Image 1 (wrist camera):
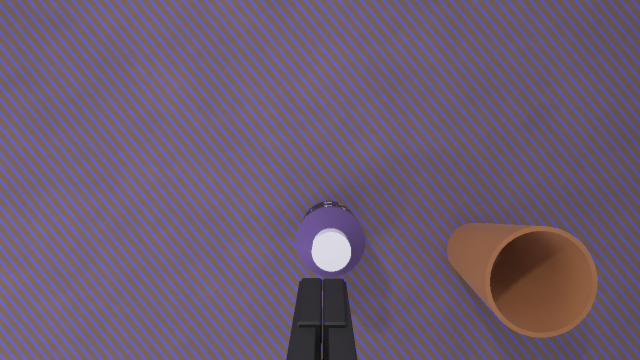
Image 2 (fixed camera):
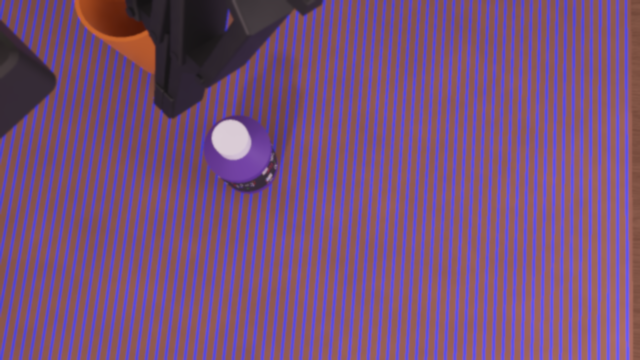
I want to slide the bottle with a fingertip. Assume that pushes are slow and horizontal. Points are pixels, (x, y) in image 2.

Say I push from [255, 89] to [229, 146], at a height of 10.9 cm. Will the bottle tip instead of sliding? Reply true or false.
true
